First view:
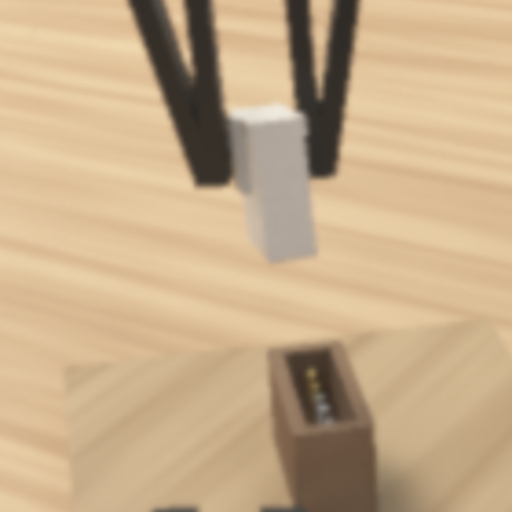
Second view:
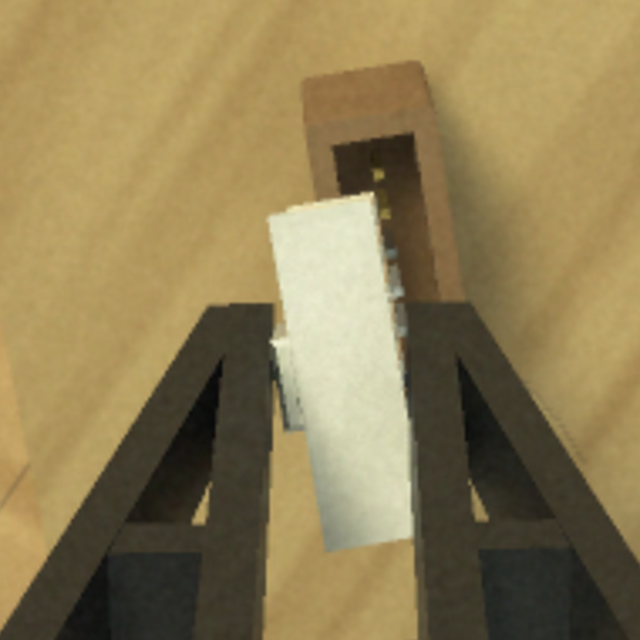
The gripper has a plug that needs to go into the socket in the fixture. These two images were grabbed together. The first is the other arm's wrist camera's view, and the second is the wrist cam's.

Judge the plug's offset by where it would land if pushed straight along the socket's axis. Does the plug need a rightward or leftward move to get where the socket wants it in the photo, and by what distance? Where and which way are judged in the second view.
Rightward, 3.2 mm
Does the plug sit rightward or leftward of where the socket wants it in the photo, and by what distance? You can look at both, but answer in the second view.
Leftward, 3.2 mm
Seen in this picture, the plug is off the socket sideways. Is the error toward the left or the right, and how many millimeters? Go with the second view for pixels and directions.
Toward the left, 3.2 mm
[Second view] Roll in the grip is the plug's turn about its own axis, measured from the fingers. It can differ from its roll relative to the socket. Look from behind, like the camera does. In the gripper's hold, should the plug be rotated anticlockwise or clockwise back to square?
It should be rotated clockwise by 10 degrees.
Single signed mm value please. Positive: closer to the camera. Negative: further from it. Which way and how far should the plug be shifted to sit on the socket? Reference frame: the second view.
-1.5
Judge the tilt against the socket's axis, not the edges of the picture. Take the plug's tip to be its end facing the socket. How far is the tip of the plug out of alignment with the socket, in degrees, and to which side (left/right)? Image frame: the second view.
2 degrees, right
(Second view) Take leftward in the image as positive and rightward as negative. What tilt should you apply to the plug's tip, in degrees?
2°
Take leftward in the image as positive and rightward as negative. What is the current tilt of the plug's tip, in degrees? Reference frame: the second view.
-2°
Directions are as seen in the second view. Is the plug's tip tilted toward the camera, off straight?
No.
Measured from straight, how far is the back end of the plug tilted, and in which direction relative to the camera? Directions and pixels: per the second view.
14°, toward the camera
